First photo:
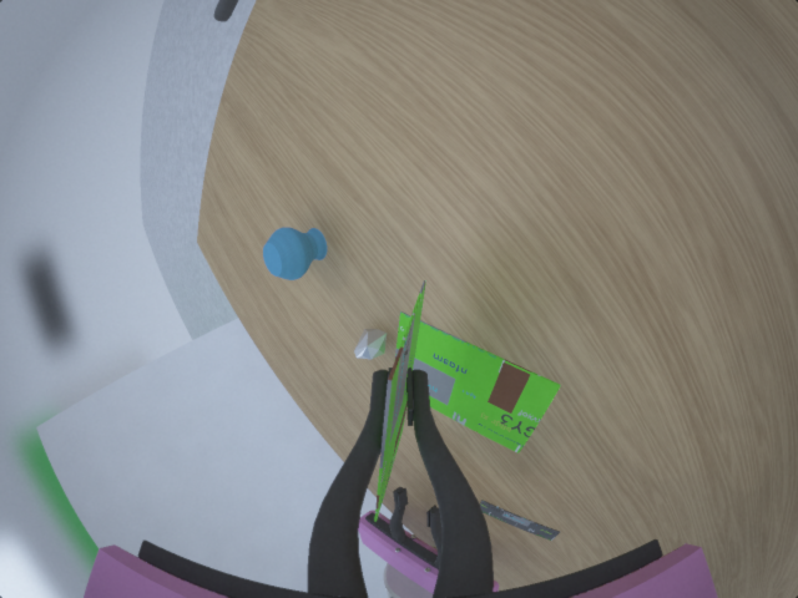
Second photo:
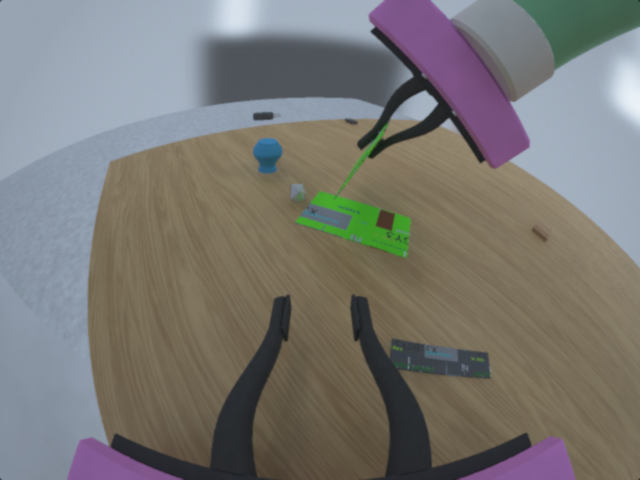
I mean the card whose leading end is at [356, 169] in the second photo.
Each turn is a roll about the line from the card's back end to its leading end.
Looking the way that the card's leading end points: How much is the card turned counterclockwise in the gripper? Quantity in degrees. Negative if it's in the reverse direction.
-12
